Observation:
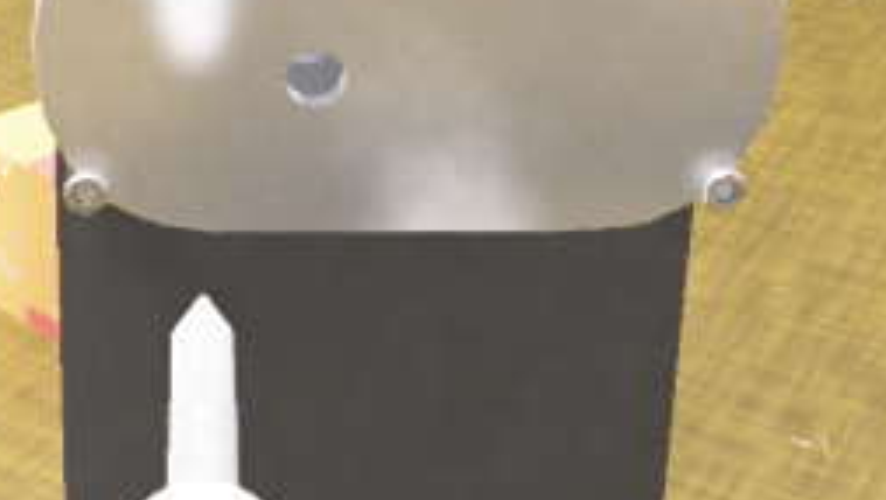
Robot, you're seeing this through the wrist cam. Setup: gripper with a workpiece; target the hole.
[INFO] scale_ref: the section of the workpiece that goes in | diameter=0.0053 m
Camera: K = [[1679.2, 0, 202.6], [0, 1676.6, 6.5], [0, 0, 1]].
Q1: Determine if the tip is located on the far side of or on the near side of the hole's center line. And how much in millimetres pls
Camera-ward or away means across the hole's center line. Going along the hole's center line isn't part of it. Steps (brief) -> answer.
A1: Tip at [203, 299], hole at [315, 79]
Gap along the axis ≈ 32.1 mm
Pushed straight in, it lands at [199, 159]
Its miss has a component of 67.4 px to the far side
Scale that way ≈ 8.51 px/mm
Offset = 67.4 / 8.51 = 7.9 mm
Answer: 7.9 mm to the far side

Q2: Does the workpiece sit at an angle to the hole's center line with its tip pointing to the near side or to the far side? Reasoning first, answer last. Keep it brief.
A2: Tip at [203, 299]
20 mm back along its center line: [203, 412]
If it were straight, that would be at [206, 419]
The difference has a component of 7.0 px to the near side
At about 10.9 px/mm, that's 7.0 / 10.9 = 0.6 mm
Its tail end leans asin(0.6 / 20) = 2° that way, so its tip points to the far side
Answer: far side

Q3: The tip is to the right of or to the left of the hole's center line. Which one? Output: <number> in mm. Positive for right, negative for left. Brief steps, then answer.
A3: Tip at [203, 299], hole at [315, 79]
Gap along the axis ≈ 32.1 mm
Pushed straight in, it lands at [199, 159]
Its miss has a component of 124.4 px left
Scale that way ≈ 9.19 px/mm
Offset = 124.4 / 9.19 = 13.5 mm
Answer: -13.5
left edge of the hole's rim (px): [285, 82]
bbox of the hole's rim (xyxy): [285, 51, 346, 107]
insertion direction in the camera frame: [-0.01, -0.31, 0.95]
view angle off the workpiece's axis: 26°
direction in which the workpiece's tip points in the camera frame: [0.00, -0.28, 0.96]
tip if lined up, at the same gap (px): [342, 205]
